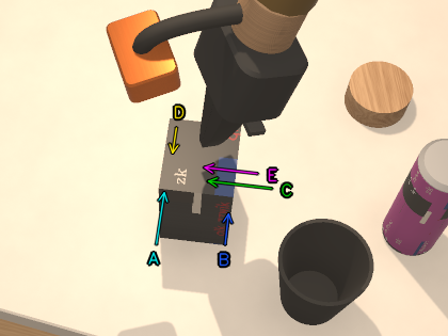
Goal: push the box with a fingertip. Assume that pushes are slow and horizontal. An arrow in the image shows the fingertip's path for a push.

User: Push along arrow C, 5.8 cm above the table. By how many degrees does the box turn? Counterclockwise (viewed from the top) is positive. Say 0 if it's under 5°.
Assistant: 0

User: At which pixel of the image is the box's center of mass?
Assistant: (199, 184)
